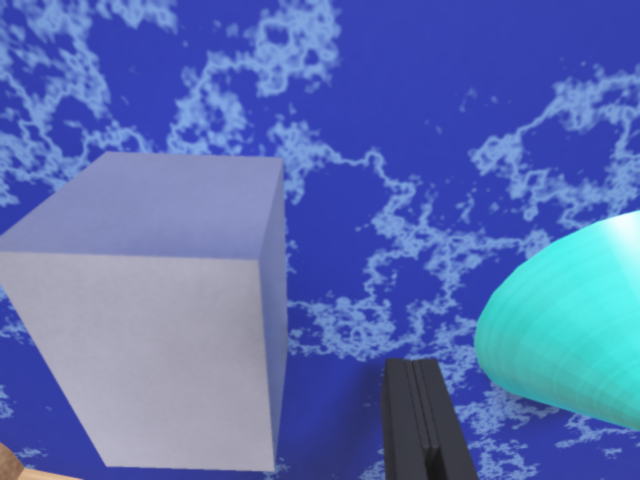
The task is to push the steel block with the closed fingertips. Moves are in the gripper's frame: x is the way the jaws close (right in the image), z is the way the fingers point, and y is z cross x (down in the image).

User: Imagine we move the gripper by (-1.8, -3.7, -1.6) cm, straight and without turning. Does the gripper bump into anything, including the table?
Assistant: No.

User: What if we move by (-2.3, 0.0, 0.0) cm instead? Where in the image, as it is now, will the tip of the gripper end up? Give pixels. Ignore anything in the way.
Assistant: (329, 379)
